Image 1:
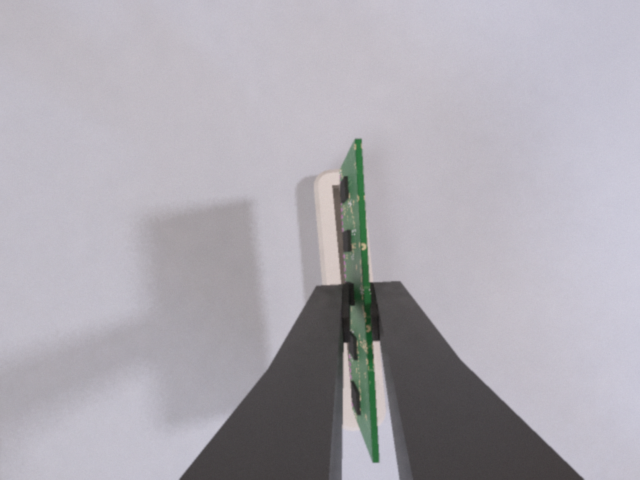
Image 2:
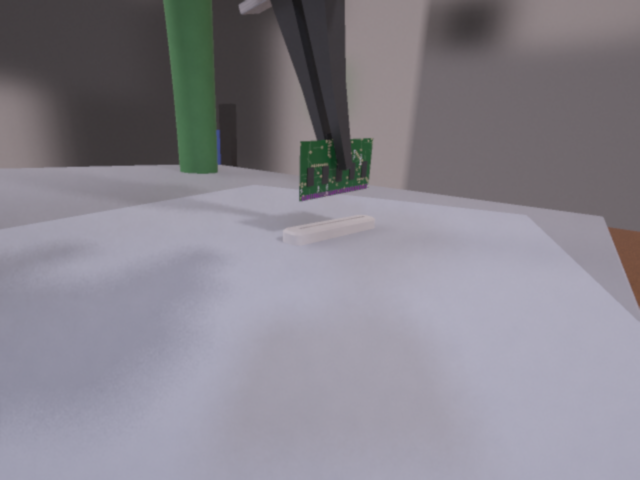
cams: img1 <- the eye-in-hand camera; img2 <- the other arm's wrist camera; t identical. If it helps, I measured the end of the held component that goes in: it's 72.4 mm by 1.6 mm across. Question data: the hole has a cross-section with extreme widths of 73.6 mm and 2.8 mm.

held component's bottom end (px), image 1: (347, 288)
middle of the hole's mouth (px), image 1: (345, 288)
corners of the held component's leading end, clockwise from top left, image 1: (339, 175), (344, 174), (356, 403), (351, 403)
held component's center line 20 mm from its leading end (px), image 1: (356, 292)
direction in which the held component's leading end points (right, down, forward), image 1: [-0.05, 0.04, 1.00]
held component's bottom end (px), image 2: (336, 194)
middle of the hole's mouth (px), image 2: (335, 221)
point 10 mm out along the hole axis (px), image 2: (336, 209)
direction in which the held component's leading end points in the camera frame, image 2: [-0.04, 0.92, 0.38]
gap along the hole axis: 21.5 mm
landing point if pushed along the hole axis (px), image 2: (334, 221)
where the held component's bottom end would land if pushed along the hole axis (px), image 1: (345, 289)
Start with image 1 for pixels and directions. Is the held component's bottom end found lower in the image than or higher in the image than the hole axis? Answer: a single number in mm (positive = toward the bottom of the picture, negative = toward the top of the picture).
+0.3
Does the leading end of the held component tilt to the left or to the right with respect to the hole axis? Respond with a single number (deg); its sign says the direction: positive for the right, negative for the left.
-4
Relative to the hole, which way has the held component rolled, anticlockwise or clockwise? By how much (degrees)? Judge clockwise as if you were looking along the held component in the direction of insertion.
2° clockwise
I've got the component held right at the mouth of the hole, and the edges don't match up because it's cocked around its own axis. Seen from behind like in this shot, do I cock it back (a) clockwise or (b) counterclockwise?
b
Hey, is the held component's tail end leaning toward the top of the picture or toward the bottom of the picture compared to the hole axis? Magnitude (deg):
4° down
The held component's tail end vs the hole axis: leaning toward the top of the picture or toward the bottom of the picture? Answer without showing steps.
down
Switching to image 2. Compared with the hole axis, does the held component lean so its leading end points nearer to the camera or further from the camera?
further
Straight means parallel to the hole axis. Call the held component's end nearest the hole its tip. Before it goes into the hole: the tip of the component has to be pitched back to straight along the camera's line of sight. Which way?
Toward the lens
